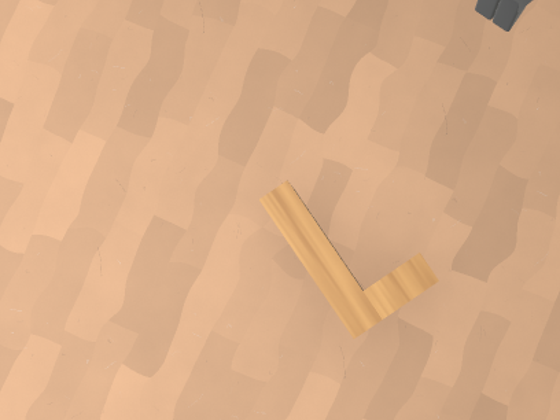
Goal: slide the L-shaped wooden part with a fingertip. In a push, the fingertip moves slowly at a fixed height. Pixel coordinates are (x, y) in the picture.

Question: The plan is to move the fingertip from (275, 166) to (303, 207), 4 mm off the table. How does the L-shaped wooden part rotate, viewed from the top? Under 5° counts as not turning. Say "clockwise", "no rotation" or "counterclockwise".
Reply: no rotation

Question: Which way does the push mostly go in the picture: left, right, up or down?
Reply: down
